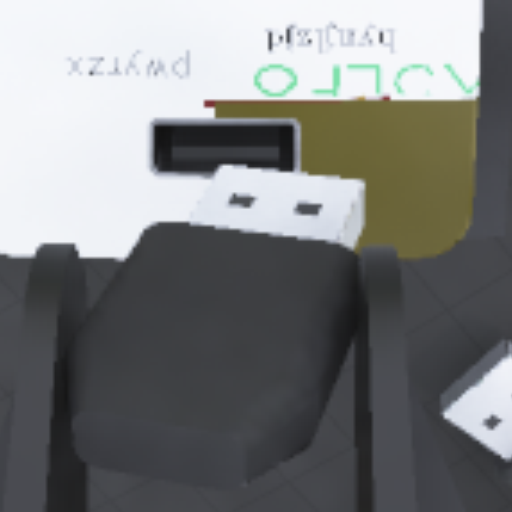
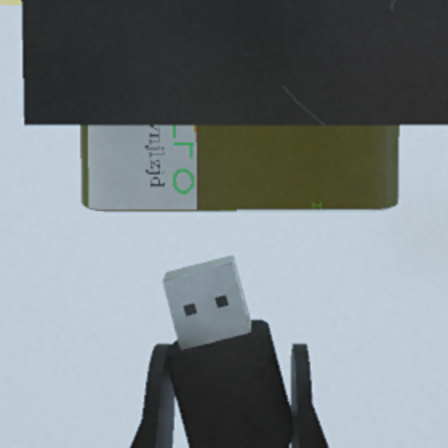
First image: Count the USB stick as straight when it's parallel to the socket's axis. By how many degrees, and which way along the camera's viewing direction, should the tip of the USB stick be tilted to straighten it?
2.6° away from the camera

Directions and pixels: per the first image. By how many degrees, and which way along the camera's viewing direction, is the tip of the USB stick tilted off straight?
2.6° toward the camera

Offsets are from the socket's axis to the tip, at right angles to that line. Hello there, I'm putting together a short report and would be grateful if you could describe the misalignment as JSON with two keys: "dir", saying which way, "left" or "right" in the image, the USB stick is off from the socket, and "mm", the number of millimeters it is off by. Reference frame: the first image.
{"dir": "right", "mm": 6}

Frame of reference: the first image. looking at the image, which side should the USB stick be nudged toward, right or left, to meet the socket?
left

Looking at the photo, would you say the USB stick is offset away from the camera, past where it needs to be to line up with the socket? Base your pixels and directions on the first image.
No

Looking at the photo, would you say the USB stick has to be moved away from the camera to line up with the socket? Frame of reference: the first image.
Yes

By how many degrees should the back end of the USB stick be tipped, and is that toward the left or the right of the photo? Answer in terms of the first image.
14.5°, toward the right.

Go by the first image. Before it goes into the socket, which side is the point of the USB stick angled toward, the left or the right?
It's angled toward the right.

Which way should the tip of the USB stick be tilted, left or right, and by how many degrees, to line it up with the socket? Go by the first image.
Left, 14.5 degrees
